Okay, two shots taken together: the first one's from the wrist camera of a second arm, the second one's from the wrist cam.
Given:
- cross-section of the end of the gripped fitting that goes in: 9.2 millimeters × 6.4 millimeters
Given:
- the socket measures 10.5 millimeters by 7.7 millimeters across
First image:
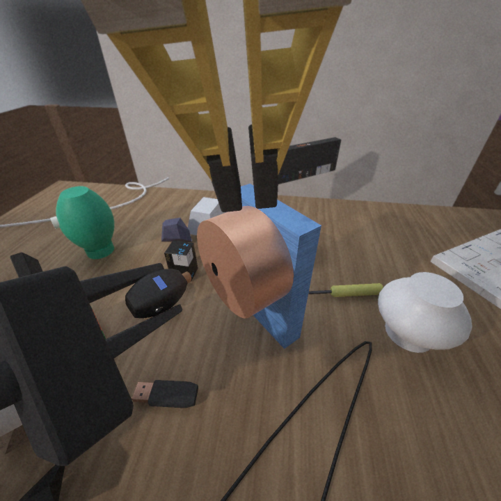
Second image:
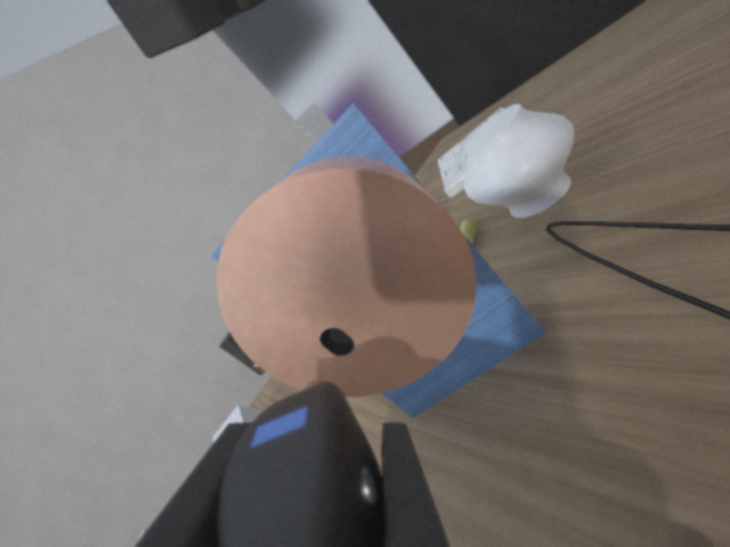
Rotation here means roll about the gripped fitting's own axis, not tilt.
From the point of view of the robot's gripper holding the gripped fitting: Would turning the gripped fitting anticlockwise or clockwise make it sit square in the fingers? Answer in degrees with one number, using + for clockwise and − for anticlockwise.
23
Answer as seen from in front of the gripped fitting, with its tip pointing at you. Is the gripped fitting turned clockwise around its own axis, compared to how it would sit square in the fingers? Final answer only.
Yes
